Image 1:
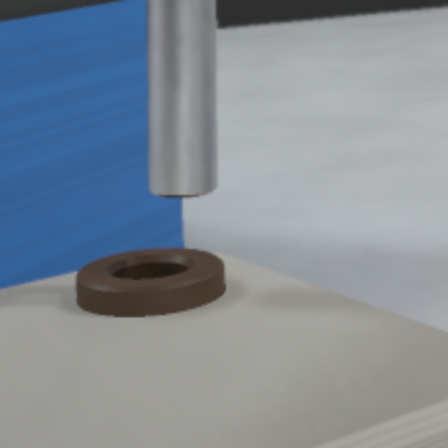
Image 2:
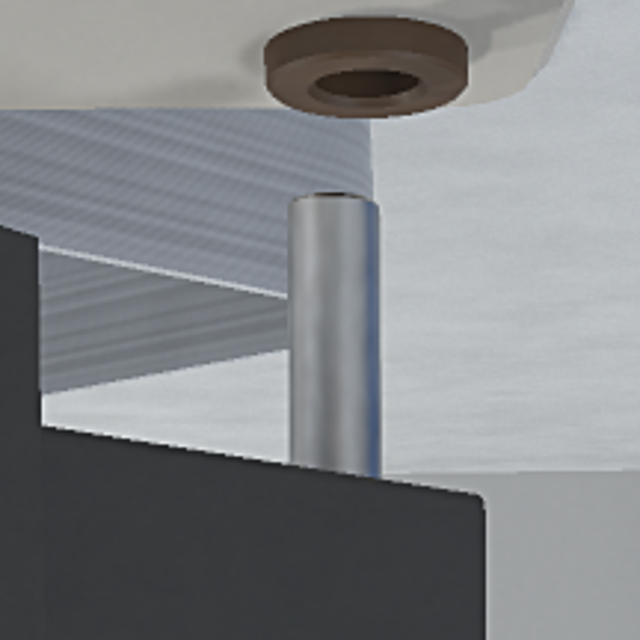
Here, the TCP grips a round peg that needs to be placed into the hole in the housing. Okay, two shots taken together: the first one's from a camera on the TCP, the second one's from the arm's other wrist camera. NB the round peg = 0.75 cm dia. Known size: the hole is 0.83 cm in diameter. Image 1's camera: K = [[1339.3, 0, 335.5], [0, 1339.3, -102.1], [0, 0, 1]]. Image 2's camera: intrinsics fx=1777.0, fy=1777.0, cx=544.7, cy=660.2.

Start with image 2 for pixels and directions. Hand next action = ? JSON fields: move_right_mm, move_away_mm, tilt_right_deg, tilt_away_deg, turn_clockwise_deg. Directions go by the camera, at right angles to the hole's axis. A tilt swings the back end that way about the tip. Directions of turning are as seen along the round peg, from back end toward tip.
{"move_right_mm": 3.2, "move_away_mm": -2.6, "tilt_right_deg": 2, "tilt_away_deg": -1, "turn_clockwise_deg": 0}
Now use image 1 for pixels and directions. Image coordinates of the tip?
(183, 190)
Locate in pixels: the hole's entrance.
(150, 266)
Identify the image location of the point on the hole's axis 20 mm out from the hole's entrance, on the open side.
(141, 82)
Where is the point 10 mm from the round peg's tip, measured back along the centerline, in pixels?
(182, 98)
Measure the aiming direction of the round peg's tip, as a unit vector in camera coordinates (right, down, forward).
[0.01, 1.00, 0.02]
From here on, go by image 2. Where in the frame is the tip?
(333, 202)
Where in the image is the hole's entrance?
(368, 89)
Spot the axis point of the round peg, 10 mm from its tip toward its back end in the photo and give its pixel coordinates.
(334, 327)
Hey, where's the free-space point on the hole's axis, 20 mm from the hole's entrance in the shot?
(380, 342)
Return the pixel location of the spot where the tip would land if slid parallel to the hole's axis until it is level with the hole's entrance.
(328, 100)
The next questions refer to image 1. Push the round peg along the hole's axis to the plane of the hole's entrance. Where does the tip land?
(186, 266)
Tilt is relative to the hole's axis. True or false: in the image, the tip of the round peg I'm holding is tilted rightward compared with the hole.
False
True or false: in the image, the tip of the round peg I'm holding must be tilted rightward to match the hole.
True
